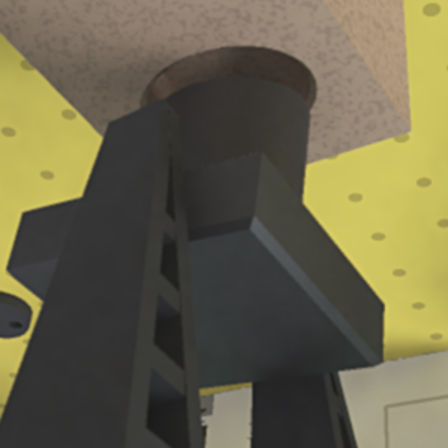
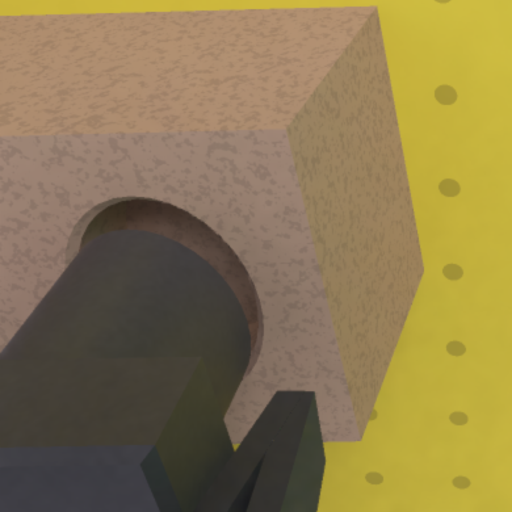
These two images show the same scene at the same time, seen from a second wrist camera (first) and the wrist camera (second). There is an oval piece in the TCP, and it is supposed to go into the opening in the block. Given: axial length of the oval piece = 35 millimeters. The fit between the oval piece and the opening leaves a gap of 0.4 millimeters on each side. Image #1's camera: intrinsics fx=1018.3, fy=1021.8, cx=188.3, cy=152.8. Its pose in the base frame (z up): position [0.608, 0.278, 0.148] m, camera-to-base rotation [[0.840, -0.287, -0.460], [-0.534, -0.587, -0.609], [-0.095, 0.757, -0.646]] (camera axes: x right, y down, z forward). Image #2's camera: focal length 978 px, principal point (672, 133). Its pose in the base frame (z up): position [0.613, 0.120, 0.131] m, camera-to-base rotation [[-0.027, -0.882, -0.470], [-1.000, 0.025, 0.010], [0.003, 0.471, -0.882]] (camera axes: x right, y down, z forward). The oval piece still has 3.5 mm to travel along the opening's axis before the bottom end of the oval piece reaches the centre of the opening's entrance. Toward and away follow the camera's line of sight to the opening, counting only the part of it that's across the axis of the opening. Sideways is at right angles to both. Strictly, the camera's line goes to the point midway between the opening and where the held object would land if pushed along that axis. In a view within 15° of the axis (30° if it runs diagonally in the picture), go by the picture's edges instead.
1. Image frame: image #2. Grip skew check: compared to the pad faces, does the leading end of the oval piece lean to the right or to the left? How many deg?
1.4° left
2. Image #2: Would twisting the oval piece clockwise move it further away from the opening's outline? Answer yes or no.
Yes
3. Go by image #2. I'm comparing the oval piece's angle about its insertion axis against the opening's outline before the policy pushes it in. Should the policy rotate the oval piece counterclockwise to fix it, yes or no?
Yes.
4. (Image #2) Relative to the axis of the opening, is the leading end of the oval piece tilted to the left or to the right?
left
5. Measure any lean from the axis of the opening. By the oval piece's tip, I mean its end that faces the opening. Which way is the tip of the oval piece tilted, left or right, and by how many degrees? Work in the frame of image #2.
Left, 3.3 degrees
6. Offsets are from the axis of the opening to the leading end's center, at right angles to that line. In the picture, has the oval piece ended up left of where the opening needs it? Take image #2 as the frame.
No
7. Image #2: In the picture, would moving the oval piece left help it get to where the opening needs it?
Yes
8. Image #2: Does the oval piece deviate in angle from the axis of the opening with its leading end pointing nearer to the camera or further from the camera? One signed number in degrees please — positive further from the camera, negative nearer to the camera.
-2.2
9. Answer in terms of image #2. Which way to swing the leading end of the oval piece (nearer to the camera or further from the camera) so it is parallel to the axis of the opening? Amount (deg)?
2.2° further
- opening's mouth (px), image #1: (226, 101)
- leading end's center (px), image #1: (228, 122)
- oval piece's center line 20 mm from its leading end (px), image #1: (211, 228)
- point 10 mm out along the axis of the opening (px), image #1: (221, 149)
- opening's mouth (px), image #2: (166, 302)
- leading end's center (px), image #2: (161, 322)
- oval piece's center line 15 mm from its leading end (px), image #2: (100, 422)
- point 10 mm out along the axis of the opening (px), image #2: (125, 359)
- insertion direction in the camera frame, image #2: [0.00, -0.47, 0.88]
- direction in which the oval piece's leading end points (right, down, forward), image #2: [-0.02, -0.53, 0.85]
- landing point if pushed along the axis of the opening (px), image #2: (175, 303)
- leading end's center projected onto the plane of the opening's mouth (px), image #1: (229, 105)
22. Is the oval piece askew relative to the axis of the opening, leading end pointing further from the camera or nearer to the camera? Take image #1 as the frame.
nearer
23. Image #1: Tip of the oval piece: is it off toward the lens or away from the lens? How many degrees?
Toward the lens, 3.1°
